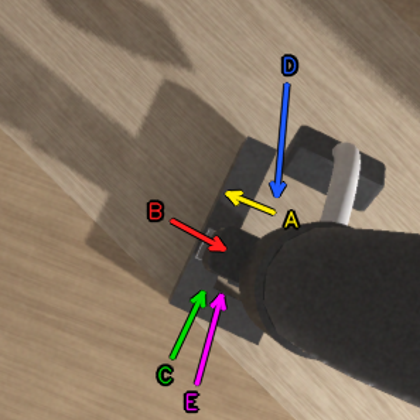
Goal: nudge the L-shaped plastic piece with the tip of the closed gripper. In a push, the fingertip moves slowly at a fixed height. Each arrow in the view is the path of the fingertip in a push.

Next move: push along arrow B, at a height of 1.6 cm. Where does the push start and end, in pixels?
From (172, 221) to (223, 248)

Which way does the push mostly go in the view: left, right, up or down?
right

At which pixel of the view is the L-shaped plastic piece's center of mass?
(224, 249)

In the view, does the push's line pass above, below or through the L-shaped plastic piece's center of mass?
Through it

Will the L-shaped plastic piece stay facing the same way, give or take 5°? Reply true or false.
true
